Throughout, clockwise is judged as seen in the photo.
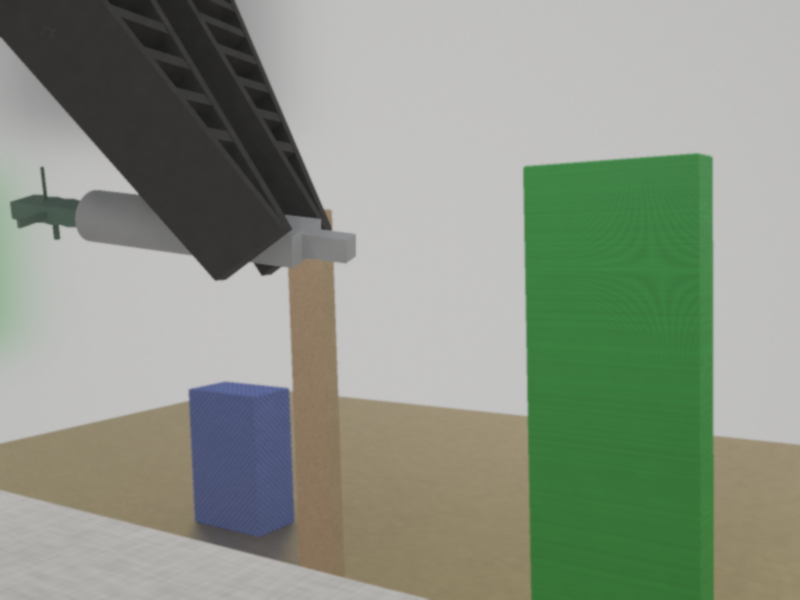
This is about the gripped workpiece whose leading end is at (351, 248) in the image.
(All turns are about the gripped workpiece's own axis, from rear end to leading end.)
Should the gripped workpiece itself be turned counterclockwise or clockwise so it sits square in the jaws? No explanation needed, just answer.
Clockwise
